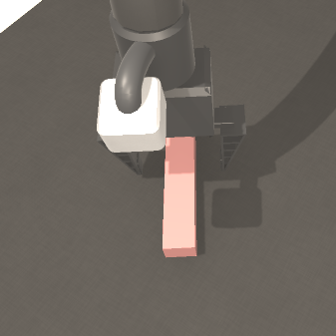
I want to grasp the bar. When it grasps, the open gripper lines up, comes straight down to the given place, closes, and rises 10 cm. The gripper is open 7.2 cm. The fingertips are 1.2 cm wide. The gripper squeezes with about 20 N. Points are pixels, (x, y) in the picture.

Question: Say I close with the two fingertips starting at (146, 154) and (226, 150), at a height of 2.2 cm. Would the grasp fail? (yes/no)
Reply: yes
